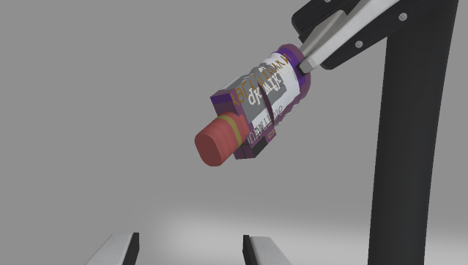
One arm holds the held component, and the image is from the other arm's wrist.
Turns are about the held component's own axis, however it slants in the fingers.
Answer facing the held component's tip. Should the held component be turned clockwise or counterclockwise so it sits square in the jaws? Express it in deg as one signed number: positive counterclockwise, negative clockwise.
19
